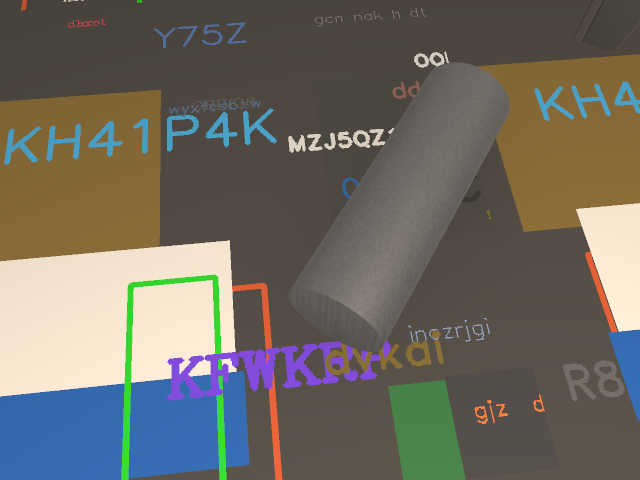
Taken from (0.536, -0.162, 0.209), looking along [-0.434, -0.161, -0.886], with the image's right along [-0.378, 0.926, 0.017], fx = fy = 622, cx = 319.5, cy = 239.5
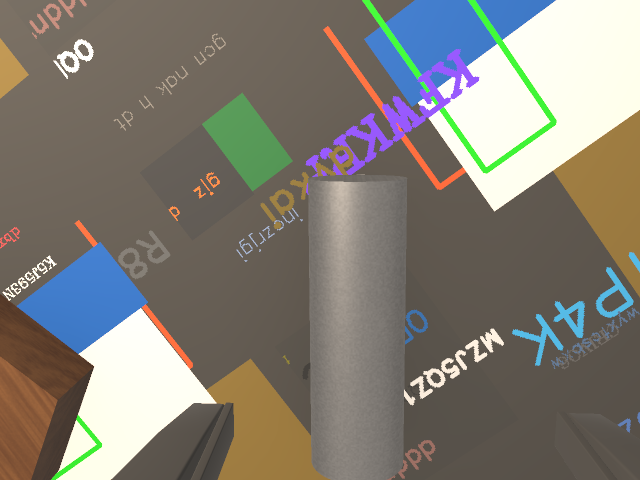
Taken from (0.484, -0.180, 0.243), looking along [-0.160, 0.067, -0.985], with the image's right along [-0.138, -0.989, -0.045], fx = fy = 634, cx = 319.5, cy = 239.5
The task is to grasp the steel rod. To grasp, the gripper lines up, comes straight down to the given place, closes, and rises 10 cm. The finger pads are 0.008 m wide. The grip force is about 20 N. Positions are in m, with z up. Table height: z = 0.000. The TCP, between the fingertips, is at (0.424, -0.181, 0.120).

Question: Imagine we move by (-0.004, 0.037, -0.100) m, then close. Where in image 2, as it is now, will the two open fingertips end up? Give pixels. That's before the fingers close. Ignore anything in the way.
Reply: (186, 318) and (366, 322)

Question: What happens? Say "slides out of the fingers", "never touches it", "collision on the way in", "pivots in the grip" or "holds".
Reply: collision on the way in
